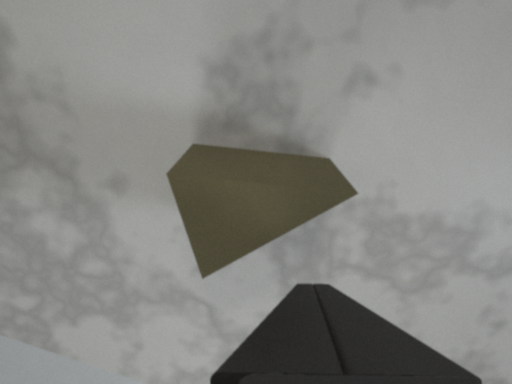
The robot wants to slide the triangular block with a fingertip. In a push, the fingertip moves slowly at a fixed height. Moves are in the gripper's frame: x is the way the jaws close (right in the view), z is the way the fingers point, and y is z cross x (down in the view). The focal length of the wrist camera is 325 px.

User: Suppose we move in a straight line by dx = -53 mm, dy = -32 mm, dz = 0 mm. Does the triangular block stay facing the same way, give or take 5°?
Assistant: No

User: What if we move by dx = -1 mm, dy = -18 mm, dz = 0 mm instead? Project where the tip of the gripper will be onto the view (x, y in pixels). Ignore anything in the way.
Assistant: (314, 244)
